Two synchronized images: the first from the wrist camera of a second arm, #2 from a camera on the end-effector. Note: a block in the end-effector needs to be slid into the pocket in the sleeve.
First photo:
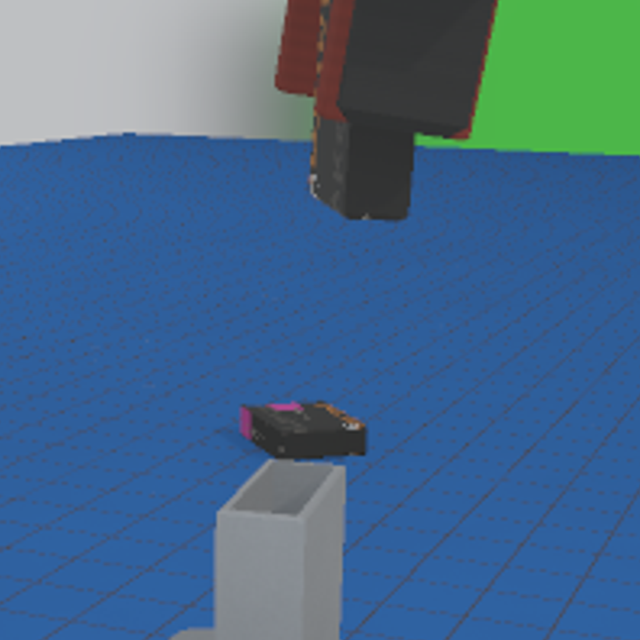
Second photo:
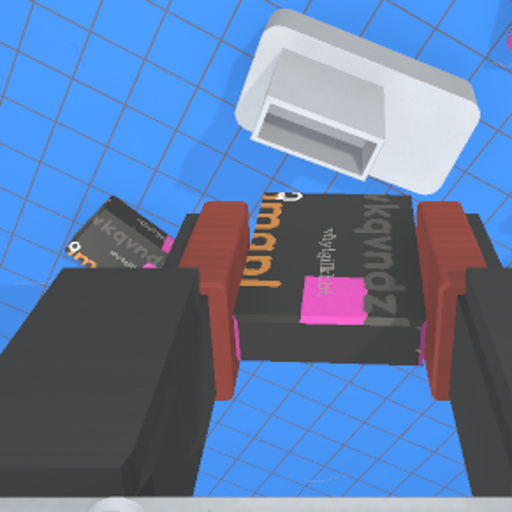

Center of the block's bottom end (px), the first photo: (355,208)
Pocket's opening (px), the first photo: (284,486)
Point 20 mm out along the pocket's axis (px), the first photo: (288,357)
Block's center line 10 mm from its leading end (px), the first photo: (361,134)
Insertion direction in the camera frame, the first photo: [-0.02, 0.94, 0.34]
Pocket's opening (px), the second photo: (317,140)
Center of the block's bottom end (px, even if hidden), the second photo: (337,211)
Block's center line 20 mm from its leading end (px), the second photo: (333,278)
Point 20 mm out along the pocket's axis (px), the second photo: (310,182)
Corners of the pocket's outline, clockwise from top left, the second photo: (270,103), (377,143), (361,176), (257,137)
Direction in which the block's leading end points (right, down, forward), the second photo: [0.04, -0.47, 0.88]
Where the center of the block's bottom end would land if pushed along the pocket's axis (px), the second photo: (345,113)
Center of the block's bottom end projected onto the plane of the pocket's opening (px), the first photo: (343,498)

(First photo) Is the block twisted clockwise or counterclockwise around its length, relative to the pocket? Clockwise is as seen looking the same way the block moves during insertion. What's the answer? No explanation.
Counterclockwise

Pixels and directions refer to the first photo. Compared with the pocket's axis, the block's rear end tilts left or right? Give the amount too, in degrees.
2 degrees right

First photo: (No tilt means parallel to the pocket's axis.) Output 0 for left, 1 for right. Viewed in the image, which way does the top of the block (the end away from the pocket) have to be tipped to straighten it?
0

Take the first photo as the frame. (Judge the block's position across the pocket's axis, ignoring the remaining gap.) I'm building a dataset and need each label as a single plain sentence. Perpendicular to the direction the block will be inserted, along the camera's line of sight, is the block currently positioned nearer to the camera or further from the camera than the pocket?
It is positioned nearer to the camera.

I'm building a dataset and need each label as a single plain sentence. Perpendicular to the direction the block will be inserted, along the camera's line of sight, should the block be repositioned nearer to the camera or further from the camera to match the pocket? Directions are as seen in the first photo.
It should be repositioned further from the camera.
